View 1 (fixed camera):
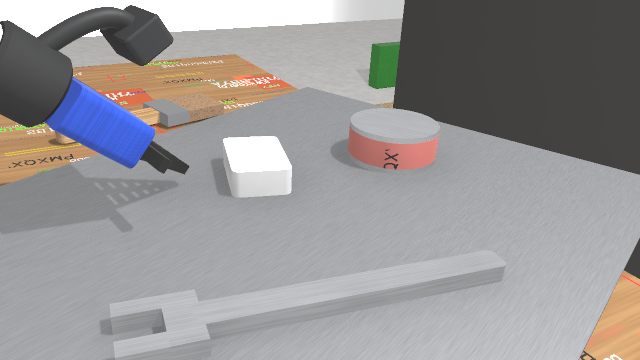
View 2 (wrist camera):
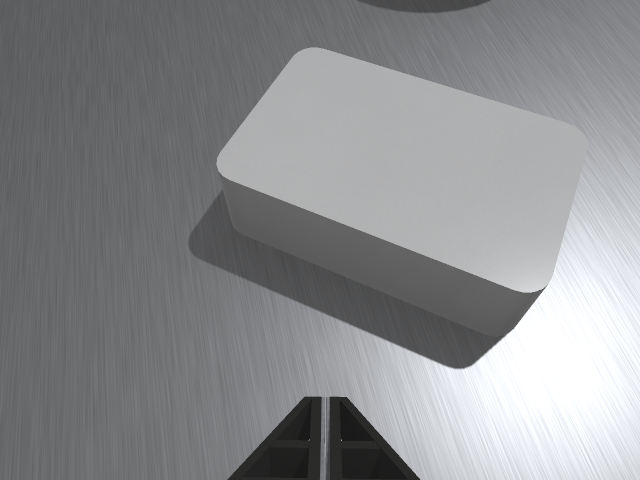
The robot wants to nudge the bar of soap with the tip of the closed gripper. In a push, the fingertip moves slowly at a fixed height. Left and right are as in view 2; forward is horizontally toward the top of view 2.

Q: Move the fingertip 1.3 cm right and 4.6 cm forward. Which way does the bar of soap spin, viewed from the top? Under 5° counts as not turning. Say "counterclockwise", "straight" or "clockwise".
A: straight

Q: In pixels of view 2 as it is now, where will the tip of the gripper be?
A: (382, 213)
